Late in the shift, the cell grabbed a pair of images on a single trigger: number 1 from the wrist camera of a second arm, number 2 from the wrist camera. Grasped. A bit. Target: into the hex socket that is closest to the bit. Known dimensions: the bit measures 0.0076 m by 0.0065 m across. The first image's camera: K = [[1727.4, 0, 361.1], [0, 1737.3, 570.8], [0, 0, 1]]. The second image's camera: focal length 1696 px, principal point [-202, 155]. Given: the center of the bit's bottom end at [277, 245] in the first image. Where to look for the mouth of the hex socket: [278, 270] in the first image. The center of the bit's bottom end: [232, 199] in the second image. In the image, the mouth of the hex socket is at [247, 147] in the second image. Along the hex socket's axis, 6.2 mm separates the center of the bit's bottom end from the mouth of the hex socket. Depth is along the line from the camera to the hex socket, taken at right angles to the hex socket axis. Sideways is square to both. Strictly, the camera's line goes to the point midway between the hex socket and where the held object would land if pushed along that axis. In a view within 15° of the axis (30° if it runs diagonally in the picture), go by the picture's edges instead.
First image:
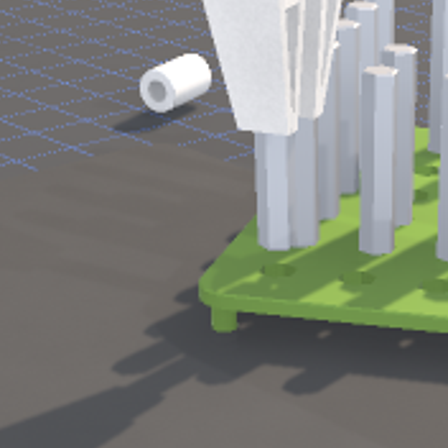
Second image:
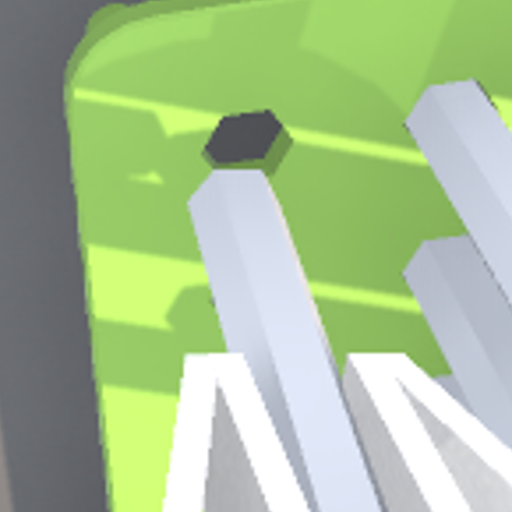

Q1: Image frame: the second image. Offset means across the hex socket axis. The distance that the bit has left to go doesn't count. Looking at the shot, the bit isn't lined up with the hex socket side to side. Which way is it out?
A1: Left

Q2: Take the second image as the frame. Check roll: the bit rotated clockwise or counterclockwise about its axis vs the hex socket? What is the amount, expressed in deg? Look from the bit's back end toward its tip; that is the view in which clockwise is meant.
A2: 10° clockwise

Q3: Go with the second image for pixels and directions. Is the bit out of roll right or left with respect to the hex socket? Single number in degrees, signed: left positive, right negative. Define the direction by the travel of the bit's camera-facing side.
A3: -10

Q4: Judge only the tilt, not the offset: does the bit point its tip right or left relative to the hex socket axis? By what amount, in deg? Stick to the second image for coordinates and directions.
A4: 2° right

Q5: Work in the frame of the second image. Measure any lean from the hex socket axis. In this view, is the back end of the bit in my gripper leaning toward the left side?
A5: Yes
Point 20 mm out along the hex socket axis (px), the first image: [276, 170]
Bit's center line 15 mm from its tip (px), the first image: [275, 170]
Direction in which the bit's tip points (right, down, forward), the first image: [0.00, 0.84, 0.55]
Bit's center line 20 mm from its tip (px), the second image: [279, 351]
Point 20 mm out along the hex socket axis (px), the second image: [306, 286]
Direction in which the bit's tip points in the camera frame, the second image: [0.04, -0.53, 0.84]
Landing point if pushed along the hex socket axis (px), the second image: [216, 159]
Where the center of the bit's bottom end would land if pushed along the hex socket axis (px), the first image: [278, 275]

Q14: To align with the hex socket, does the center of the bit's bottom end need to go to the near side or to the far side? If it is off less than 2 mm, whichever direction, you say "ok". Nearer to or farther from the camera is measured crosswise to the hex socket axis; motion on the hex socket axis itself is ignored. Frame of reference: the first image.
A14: Far side

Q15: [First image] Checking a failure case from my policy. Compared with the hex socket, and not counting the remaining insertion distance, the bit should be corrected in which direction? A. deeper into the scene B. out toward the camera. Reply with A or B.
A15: A
